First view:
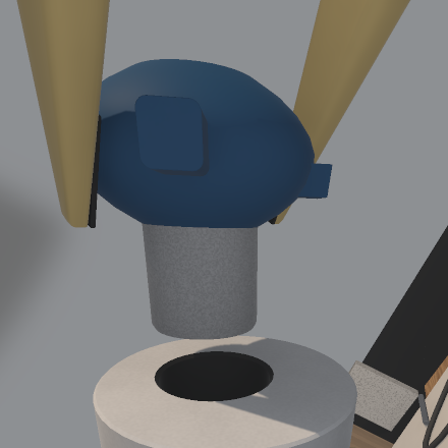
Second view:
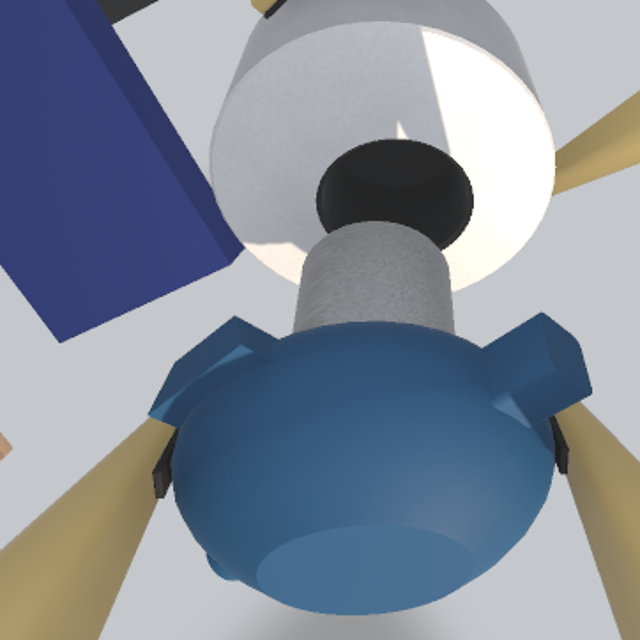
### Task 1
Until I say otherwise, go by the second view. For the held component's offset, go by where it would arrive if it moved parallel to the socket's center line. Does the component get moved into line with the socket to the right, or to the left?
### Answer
right
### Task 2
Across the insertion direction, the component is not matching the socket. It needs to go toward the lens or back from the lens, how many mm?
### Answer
Toward the lens, 8.1 mm.
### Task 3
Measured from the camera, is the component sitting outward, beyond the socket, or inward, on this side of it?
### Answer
Outward
